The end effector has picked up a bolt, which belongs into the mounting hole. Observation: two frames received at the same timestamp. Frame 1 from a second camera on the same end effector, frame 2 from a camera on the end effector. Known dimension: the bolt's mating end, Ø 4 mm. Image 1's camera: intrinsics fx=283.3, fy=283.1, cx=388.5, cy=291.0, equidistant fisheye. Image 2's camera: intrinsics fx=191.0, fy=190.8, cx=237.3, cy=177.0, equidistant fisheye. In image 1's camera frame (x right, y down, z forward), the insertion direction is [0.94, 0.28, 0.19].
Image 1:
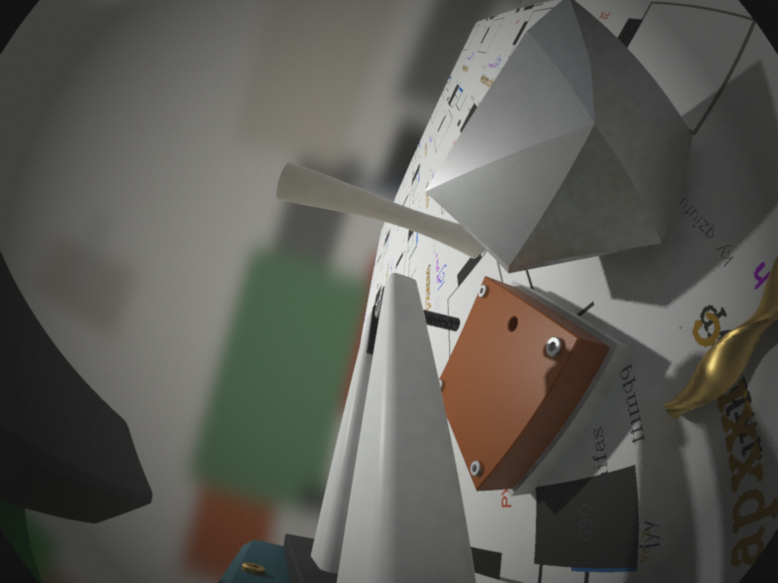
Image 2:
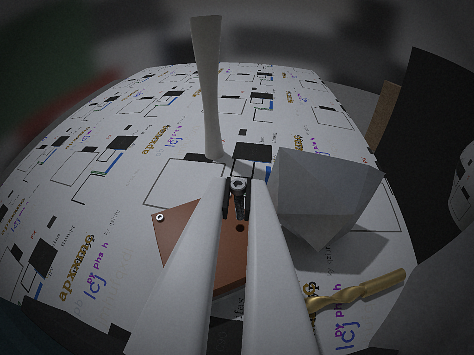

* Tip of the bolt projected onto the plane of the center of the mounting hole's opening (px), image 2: [239, 238]
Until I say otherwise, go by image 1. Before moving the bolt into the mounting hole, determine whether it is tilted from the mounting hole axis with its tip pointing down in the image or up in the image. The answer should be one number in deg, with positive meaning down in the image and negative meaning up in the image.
-2.0
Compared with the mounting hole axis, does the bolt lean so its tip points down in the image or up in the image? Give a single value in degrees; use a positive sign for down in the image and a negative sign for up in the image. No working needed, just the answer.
-2.0
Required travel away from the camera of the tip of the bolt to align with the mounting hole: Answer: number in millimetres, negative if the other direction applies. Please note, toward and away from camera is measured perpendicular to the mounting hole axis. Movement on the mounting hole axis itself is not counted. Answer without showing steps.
+5
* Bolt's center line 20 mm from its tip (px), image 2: [238, 187]
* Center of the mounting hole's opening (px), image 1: [512, 323]
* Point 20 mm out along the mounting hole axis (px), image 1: [459, 307]
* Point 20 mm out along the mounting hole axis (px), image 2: [240, 207]
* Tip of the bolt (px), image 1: [457, 324]
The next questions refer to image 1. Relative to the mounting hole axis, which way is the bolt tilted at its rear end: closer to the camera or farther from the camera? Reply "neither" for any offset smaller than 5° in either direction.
neither
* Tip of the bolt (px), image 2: [240, 217]
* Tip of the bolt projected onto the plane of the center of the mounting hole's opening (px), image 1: [517, 341]
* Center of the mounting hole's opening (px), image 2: [240, 227]
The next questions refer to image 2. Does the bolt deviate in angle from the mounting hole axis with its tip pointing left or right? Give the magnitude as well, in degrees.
Right, 2.9°
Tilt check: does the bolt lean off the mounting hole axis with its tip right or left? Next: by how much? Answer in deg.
Right, 2.9°
